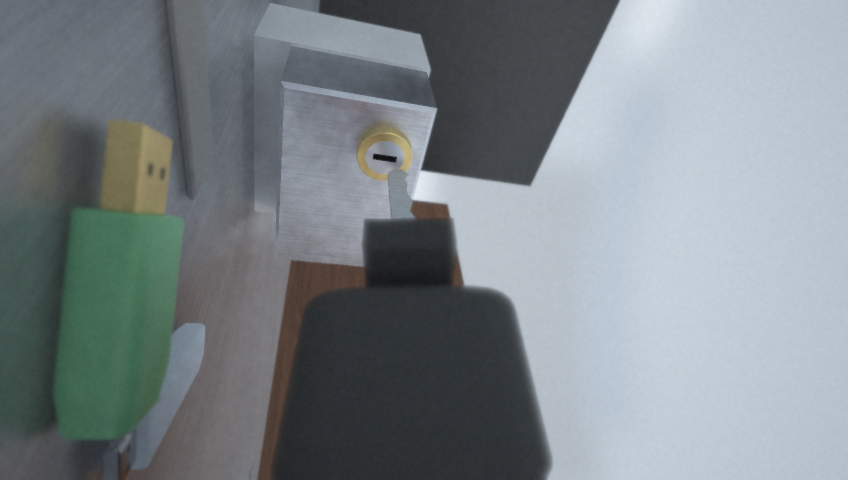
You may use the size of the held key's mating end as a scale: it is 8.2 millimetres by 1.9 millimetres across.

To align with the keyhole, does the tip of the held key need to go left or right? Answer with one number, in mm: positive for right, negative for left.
-4.5
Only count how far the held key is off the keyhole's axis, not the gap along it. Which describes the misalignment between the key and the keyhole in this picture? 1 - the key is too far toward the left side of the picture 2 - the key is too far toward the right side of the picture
2
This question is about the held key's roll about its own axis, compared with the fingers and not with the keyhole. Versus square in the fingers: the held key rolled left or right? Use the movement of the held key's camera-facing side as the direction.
right
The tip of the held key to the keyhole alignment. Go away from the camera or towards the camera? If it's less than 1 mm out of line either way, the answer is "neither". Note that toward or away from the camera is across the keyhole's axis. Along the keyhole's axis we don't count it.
towards
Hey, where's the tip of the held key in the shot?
(398, 170)
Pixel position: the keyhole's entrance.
(384, 158)
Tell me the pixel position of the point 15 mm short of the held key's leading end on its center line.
(400, 194)
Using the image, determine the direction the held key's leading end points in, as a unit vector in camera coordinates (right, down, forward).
[-0.10, -0.66, 0.74]
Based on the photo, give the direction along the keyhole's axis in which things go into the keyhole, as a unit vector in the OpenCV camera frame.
[-0.10, -0.66, 0.74]
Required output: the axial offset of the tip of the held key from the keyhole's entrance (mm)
2.2
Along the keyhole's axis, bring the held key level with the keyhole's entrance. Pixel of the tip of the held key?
(397, 167)
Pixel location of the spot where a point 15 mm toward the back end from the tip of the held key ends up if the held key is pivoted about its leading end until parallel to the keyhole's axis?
(400, 194)
